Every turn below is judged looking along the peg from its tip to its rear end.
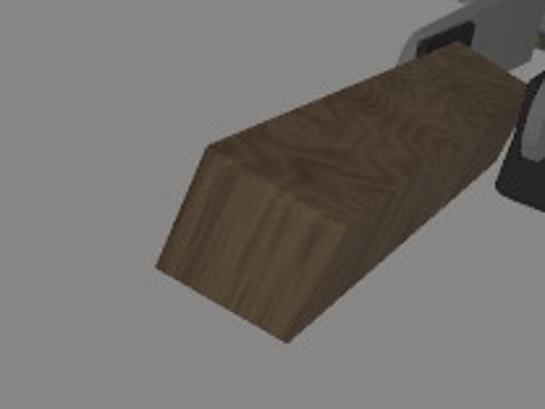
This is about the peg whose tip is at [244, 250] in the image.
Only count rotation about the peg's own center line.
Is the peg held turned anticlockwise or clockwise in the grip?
clockwise
